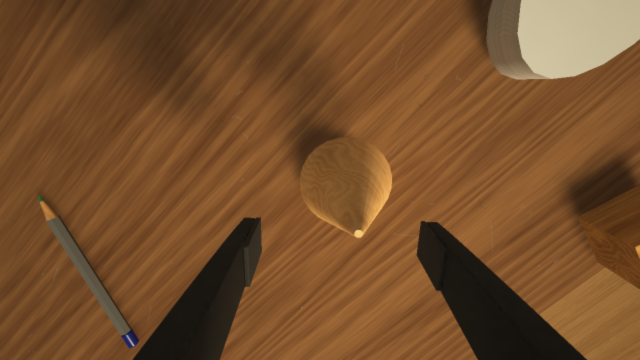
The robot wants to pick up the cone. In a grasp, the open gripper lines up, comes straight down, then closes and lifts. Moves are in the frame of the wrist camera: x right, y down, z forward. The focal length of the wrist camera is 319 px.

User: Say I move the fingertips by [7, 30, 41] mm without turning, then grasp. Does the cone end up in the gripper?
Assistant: No.

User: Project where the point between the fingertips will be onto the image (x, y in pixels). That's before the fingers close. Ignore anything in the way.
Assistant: [347, 276]

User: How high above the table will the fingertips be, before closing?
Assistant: 51 mm

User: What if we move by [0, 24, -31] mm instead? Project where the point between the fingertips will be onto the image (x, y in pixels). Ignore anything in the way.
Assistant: [346, 327]

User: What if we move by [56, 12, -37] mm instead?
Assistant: [532, 296]

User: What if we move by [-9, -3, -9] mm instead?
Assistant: [317, 232]

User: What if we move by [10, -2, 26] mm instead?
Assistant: [357, 222]
